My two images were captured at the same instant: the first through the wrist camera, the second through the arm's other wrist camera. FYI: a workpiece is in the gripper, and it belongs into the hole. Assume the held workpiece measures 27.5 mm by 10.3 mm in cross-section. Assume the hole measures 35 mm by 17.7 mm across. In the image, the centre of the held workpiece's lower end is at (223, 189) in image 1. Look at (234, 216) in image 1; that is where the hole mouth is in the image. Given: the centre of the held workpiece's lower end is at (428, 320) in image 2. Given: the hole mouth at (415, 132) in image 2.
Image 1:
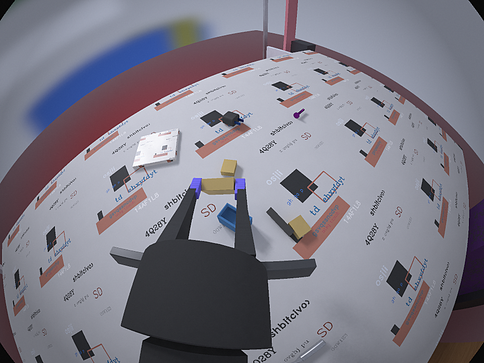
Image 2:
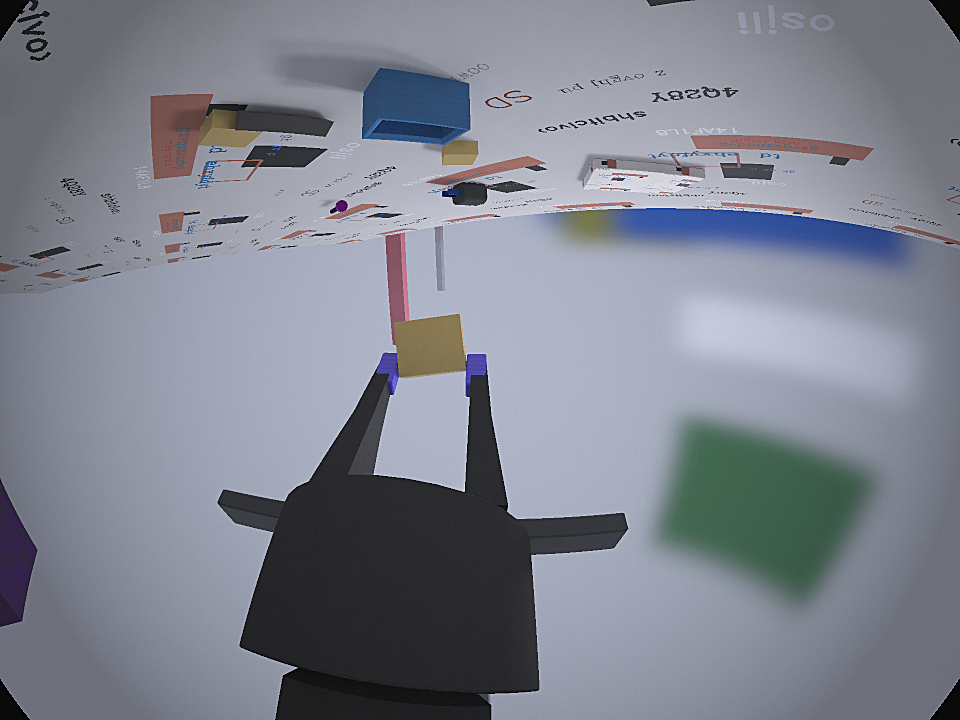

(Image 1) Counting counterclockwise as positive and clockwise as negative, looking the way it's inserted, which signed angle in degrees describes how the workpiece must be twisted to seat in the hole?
-32.7°
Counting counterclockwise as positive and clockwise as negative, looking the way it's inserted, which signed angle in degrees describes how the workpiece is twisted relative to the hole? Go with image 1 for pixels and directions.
32.7°
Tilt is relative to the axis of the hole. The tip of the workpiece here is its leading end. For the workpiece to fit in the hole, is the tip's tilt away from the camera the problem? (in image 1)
Yes
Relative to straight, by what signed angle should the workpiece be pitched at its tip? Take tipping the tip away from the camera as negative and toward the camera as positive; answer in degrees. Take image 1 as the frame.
+19.0°
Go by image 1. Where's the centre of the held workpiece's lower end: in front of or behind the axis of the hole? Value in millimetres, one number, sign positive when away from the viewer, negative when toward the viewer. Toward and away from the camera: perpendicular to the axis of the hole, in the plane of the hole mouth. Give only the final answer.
-5.2
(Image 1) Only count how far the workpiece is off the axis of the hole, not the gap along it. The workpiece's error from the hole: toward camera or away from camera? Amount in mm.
Toward camera, 5.2 mm.
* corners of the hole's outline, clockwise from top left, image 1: (227, 205), (248, 218), (241, 228), (220, 215)
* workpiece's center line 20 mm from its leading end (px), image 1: (218, 184)
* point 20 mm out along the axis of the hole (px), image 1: (233, 210)
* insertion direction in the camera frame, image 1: [0.04, 0.55, 0.84]
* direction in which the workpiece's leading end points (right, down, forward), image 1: [0.13, 0.21, 0.97]
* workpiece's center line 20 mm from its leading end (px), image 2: (433, 367)
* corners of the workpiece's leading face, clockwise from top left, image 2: (394, 322), (459, 313), (461, 318), (400, 326)
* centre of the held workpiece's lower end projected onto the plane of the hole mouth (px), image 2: (421, 127)
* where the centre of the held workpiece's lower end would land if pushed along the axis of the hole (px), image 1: (231, 221)
